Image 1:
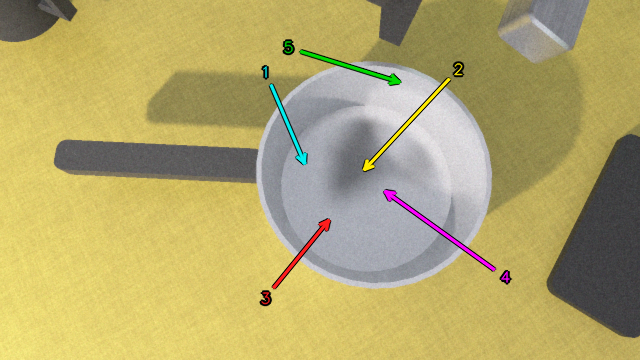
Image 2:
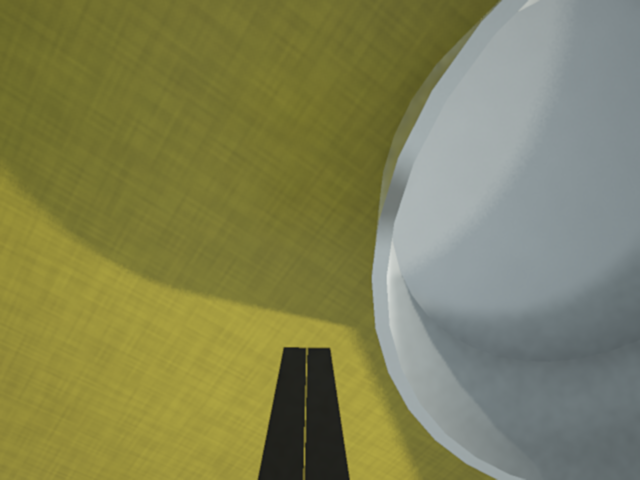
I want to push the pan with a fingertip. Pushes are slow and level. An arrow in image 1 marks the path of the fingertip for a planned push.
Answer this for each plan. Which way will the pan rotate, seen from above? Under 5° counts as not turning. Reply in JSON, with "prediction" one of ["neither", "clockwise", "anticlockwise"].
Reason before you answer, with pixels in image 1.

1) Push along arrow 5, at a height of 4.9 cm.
Center of mass: [356, 179]
Path: [301, 51] to [398, 81]
Looking along the push, its line passes 7.3 cm left of the center of mass.
Pushing on the left turns it clockwise.
Answer: {"prediction": "clockwise"}
